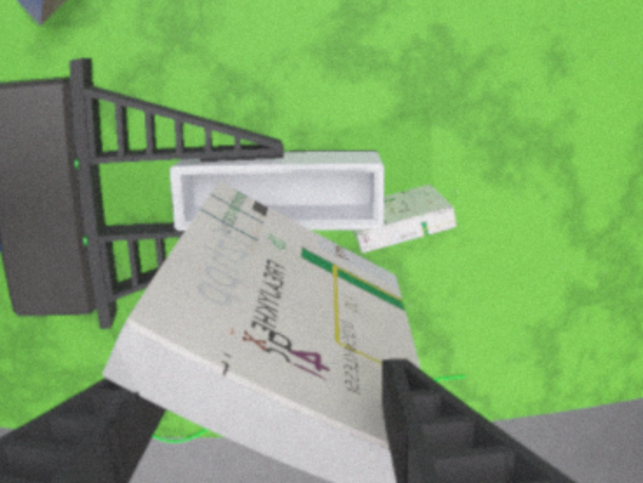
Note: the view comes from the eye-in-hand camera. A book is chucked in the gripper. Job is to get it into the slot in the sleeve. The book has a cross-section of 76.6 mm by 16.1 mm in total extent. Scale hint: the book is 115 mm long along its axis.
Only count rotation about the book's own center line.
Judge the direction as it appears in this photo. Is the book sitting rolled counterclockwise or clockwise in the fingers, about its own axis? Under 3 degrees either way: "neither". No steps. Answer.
Clockwise

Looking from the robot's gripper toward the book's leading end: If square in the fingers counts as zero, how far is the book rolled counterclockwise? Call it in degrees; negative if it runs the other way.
-31
